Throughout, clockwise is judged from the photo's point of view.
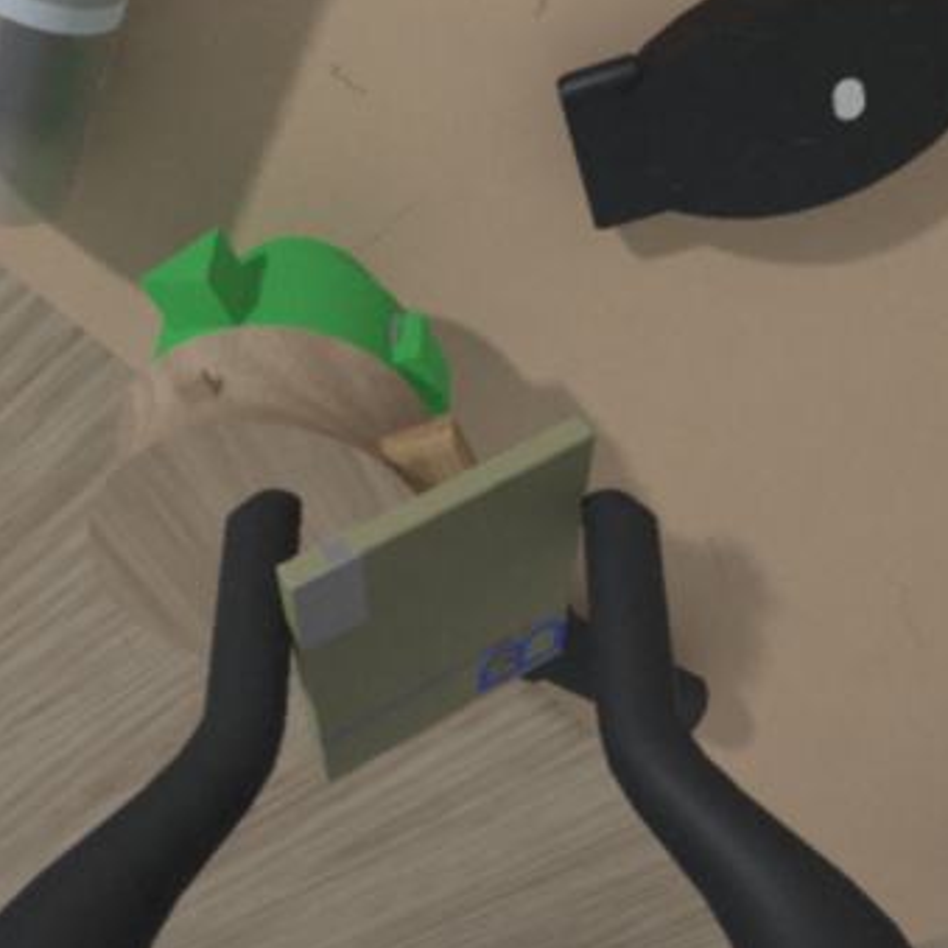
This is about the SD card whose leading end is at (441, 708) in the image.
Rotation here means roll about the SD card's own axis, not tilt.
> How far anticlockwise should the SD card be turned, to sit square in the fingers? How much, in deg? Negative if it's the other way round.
-32

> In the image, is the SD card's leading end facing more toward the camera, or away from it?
Away

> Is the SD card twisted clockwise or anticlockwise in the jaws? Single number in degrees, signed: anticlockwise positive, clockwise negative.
32
